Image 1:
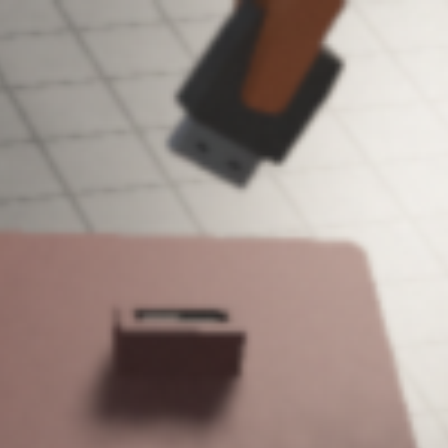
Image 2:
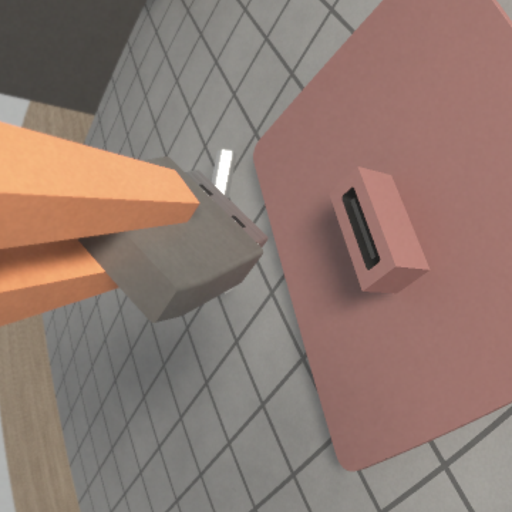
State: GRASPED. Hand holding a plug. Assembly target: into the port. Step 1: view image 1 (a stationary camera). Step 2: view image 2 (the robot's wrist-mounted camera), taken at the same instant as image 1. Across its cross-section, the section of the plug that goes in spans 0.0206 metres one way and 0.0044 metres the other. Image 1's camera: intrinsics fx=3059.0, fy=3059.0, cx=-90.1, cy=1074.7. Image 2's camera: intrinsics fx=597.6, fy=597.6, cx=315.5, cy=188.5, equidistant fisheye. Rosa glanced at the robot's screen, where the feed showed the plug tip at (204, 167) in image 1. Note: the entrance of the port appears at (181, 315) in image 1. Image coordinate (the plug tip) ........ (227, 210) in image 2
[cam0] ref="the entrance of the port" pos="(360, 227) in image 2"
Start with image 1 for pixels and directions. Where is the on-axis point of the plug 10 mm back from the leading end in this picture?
(231, 126)

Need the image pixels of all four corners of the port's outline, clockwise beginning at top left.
(132, 308), (227, 310), (230, 322), (134, 320)

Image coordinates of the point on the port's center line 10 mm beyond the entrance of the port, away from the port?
(186, 275)

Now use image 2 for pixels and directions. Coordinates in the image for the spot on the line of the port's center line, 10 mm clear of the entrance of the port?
(328, 222)

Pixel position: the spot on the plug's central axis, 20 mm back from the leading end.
(164, 232)

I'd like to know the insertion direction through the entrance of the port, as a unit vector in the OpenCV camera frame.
[0.76, 0.16, 0.62]

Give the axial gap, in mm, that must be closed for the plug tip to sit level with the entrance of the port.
36 mm

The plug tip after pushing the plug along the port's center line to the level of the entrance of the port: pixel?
(359, 231)

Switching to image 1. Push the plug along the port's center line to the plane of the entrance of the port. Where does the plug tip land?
(184, 317)

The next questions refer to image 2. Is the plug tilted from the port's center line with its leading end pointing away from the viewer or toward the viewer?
Away

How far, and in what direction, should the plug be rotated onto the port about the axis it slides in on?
13 degrees clockwise

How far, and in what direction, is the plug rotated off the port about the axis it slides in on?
13 degrees counterclockwise

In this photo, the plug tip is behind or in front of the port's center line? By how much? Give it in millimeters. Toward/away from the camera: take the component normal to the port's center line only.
0 mm

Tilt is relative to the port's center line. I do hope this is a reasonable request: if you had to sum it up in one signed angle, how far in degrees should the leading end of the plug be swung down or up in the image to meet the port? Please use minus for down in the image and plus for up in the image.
-16°

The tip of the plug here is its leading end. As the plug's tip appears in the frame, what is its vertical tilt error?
Tip tilted up

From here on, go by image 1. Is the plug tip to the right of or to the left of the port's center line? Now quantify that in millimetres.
Right, 1 mm
